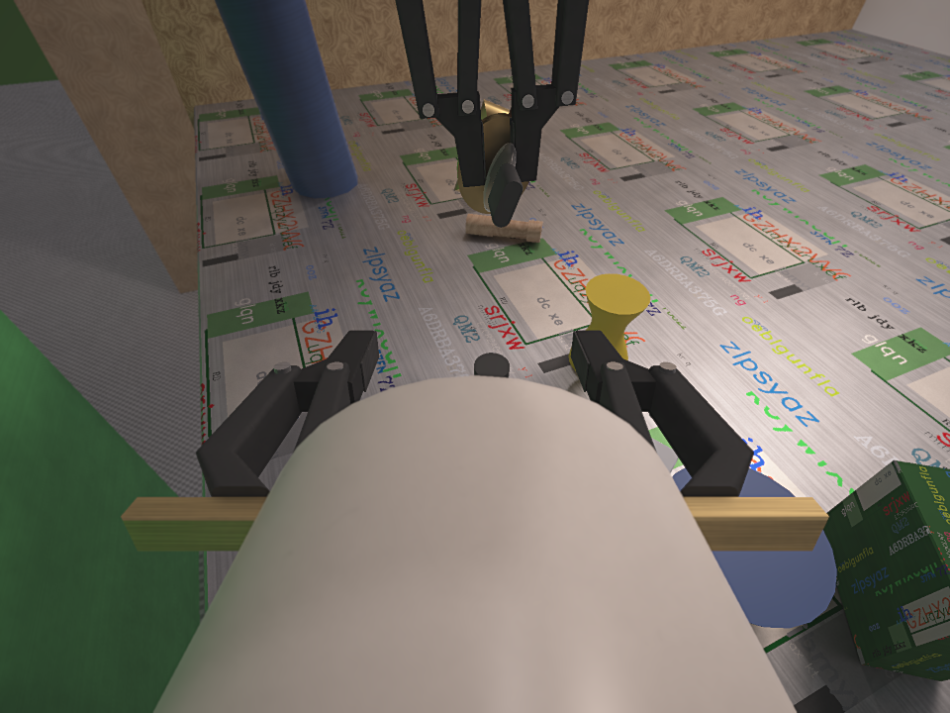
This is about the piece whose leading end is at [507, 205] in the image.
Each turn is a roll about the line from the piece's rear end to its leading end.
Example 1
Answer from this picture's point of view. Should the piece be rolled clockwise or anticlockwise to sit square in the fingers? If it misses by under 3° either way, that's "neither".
anticlockwise
